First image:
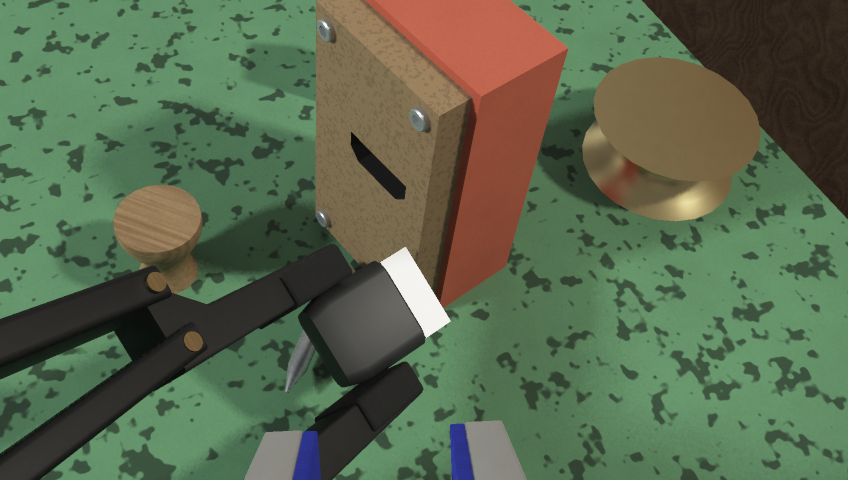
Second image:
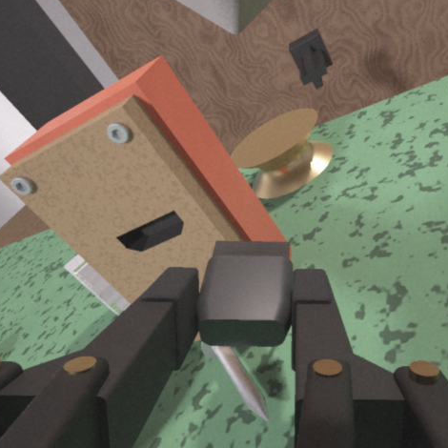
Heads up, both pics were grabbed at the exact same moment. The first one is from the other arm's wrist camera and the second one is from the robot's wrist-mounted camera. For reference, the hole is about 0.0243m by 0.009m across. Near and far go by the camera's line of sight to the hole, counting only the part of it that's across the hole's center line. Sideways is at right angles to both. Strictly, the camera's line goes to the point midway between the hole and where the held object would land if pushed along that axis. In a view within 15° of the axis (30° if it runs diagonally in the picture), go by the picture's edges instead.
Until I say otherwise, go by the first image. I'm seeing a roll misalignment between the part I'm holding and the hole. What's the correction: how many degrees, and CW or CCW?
28° CCW
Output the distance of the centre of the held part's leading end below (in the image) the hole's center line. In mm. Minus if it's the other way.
34
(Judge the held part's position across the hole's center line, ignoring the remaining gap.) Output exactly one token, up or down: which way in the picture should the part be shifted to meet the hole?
up
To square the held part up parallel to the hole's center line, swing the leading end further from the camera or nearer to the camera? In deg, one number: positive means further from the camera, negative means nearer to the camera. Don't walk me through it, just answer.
0
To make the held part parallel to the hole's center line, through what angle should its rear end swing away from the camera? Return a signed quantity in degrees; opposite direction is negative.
0
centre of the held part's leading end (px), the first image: (422,286)
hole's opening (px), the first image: (377,169)
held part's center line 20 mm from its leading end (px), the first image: (365,322)
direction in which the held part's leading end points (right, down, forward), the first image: [0.77, -0.48, 0.43]
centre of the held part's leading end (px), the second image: (253,251)
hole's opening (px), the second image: (152,233)
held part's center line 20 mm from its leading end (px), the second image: (247,294)
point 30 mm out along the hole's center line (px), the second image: (122,299)
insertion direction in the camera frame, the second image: [0.00, -0.58, 0.82]
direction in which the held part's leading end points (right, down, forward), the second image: [0.00, -0.58, 0.82]
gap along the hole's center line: 5 mm
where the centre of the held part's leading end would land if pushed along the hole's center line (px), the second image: (255,241)
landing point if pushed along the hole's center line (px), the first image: (437,276)
